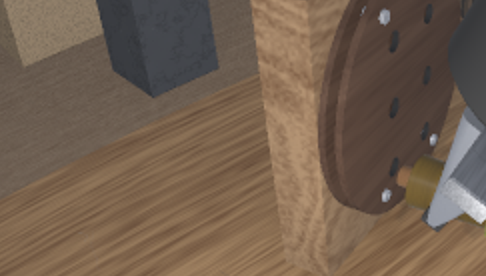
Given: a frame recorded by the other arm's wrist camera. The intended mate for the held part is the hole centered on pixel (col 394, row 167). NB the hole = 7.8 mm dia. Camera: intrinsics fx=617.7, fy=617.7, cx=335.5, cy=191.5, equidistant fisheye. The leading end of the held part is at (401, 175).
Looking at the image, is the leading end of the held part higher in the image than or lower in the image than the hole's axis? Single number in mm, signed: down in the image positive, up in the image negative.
+2.0

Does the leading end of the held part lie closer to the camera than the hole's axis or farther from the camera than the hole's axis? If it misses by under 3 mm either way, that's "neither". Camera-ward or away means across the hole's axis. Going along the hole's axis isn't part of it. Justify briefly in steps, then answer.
Leading end at (401, 175), hole at (394, 167)
Gap along the axis ≈ 10.2 mm
Pushed straight in, it lands at (375, 167)
Its miss has a component of 17.8 px closer to the camera
Scale that way ≈ 1.06 px/mm
Offset = 17.8 / 1.06 = 16.8 mm
Answer: Closer
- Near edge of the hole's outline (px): (390, 165)
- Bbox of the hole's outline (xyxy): [389, 156, 398, 177]
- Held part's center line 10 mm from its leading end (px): (428, 184)
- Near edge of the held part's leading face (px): (398, 174)
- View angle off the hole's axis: 68°
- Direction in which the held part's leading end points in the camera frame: [-0.84, -0.30, 0.45]
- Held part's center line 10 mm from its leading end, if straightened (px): (428, 183)
